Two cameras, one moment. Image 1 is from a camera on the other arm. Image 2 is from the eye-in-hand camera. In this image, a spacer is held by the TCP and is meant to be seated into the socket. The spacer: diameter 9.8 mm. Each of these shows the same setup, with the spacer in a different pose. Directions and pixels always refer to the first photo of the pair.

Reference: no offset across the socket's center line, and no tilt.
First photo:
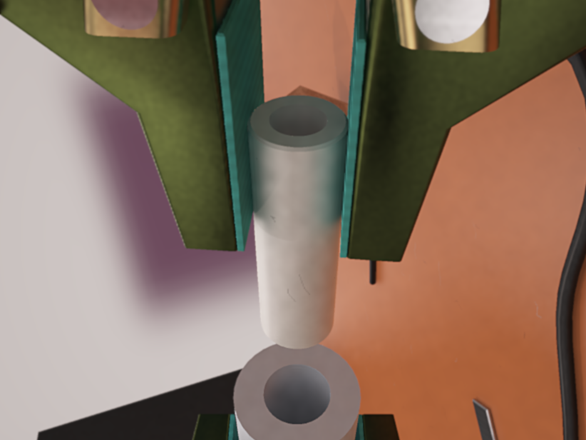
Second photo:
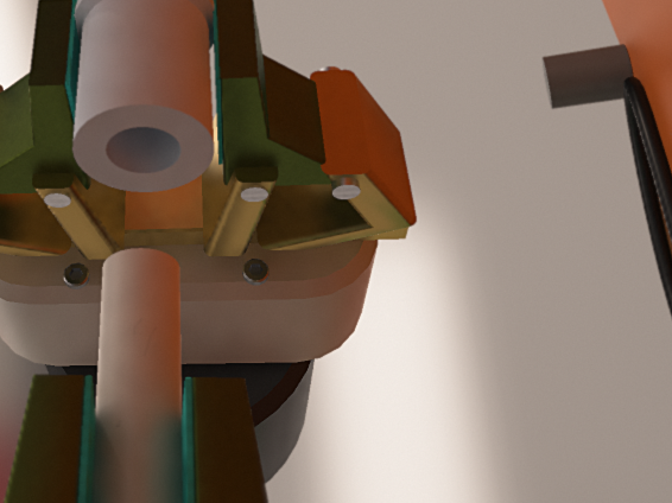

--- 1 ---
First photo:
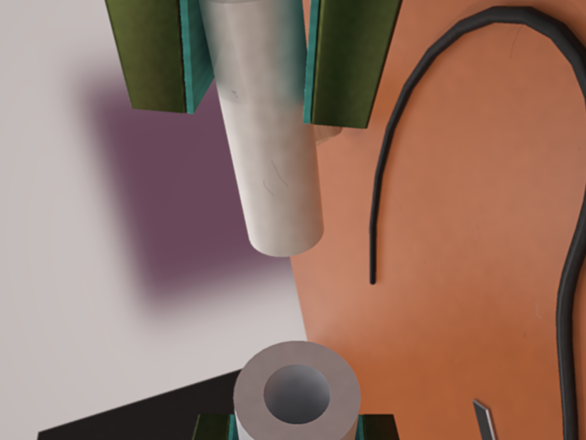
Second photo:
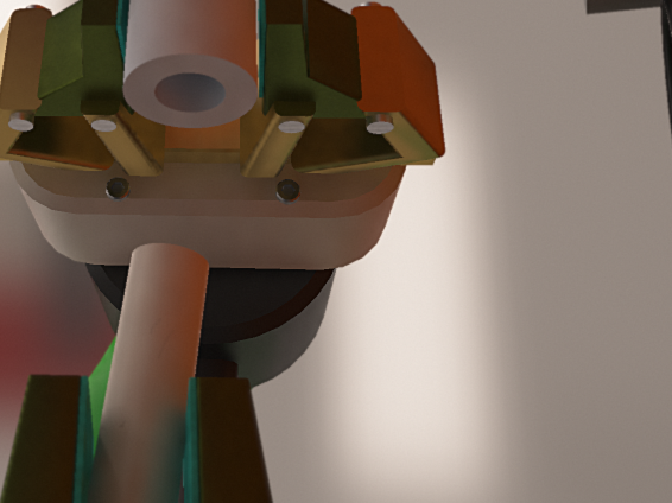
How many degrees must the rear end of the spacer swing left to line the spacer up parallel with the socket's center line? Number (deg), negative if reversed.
-6

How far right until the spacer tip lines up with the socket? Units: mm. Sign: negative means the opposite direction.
1.4

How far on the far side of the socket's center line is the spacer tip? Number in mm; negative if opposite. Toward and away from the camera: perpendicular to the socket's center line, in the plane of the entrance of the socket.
6.1
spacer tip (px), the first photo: (286,230)
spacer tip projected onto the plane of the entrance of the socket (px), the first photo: (288,359)
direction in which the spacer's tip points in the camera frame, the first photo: [0.10, 0.75, 0.66]
